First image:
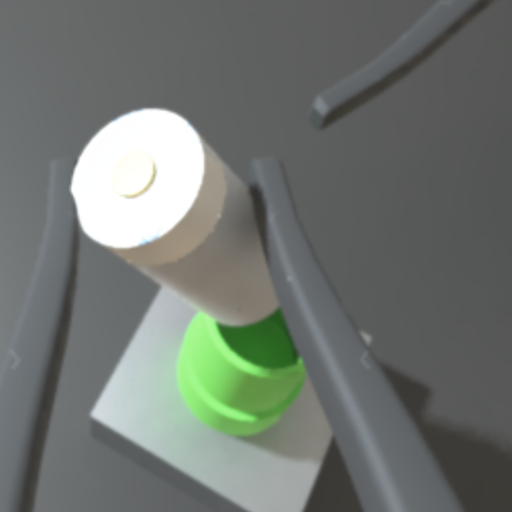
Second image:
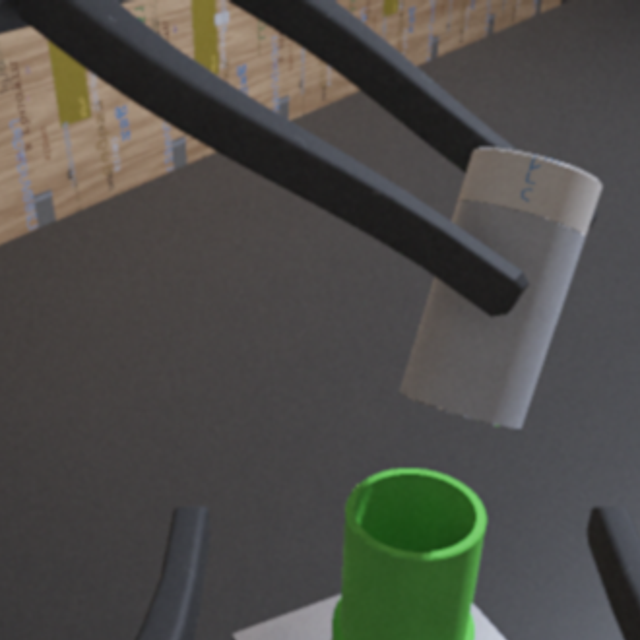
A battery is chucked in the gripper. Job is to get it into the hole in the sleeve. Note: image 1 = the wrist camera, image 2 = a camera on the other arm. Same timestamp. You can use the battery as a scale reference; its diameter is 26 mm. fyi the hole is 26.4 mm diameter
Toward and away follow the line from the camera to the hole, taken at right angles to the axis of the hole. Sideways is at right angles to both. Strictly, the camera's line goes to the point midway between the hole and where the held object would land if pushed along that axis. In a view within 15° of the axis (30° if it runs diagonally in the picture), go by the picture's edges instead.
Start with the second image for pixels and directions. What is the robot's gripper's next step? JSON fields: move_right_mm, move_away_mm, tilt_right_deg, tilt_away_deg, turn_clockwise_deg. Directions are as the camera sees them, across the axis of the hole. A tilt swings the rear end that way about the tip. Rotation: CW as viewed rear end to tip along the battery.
{"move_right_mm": -6.6, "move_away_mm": -7.8, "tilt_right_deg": -11, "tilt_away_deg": -28, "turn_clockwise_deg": 0}
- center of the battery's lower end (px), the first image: (239, 267)
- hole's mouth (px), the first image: (267, 314)
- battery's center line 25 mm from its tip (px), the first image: (193, 226)
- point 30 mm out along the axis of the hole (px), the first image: (293, 266)
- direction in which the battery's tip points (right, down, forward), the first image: [0.50, 0.45, 0.74]
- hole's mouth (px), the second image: (415, 510)
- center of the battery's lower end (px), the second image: (459, 410)
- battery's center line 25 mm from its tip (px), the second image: (497, 292)
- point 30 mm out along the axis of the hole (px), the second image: (427, 393)
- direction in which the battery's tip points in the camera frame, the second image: [-0.28, 0.94, 0.18]
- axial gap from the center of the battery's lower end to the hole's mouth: 21.7 mm
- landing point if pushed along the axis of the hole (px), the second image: (448, 492)
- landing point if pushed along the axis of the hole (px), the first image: (226, 301)
